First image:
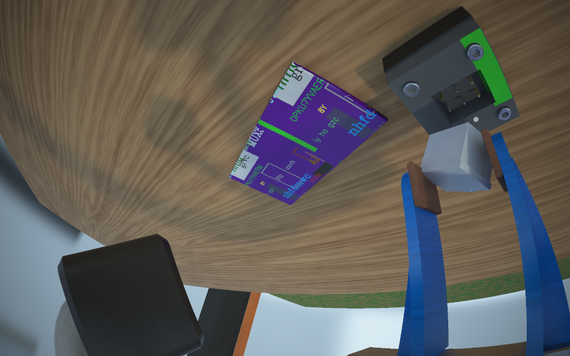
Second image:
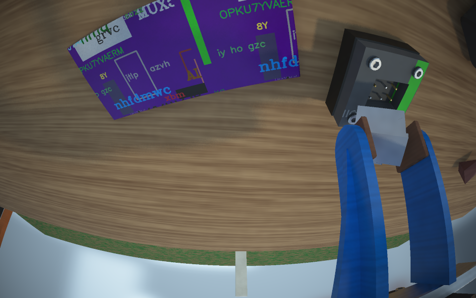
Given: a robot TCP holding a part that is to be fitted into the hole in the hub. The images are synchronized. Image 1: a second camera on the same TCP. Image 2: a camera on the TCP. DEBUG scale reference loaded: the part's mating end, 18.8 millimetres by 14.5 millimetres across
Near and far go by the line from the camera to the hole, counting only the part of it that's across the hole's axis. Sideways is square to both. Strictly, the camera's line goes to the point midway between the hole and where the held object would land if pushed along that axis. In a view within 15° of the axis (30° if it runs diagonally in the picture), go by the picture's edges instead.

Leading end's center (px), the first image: (462, 139)
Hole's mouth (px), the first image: (464, 98)
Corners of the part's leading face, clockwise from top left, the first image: (429, 134), (468, 121), (496, 145), (457, 153)
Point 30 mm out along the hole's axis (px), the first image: (490, 171)
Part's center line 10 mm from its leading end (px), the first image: (455, 167)
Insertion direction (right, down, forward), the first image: [0.23, -0.79, 0.56]
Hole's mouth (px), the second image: (387, 95)
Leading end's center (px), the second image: (379, 122)
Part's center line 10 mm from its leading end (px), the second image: (378, 139)
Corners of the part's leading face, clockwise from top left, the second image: (357, 105), (404, 110), (398, 138), (357, 132)
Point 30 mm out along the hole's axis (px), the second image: (423, 149)
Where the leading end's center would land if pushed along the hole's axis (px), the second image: (370, 106)
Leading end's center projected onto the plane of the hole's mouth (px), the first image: (456, 120)
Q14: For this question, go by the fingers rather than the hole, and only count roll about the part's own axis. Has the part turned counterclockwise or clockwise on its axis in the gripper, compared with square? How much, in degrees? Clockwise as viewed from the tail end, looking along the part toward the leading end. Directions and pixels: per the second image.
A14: 22.0 degrees counterclockwise
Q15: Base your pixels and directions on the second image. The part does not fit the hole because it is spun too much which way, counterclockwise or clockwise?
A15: counterclockwise
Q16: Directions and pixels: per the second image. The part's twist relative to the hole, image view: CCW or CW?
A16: CCW
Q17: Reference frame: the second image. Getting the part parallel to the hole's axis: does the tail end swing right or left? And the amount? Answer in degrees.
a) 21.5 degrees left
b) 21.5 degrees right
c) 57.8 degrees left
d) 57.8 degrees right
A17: b
